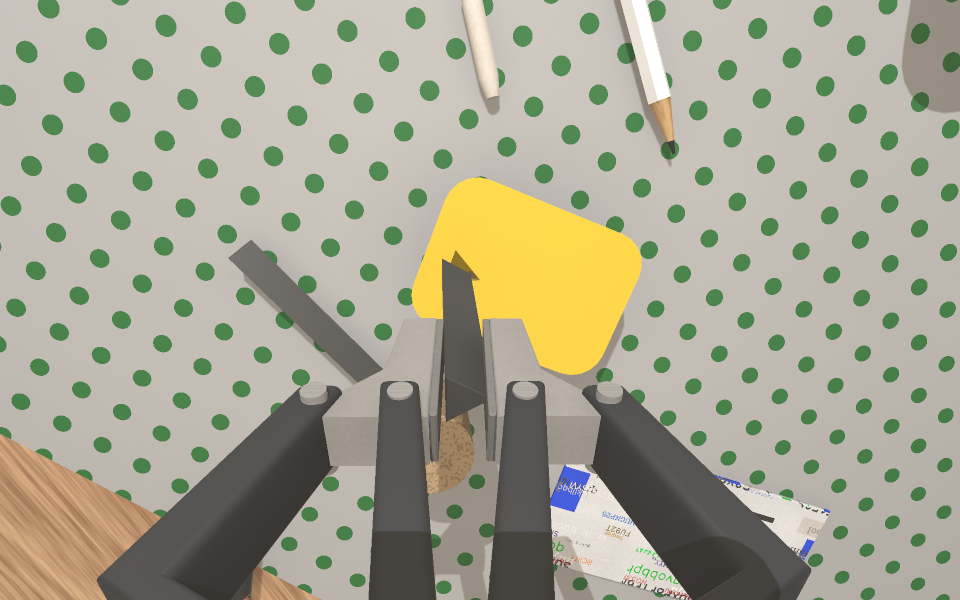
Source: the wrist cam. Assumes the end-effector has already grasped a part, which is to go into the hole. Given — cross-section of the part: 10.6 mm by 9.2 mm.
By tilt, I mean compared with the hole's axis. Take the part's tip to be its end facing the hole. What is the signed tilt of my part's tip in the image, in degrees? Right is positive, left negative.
-2°
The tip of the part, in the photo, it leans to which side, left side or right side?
left
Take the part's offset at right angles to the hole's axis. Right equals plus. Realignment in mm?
2 mm
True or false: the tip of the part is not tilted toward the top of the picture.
False
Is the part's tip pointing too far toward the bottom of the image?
No
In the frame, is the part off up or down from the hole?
up
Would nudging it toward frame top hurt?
Yes
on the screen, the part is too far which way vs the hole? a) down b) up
b
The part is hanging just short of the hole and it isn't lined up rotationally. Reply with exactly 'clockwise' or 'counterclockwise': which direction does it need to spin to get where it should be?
clockwise
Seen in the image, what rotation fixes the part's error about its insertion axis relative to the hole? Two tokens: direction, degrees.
clockwise 21
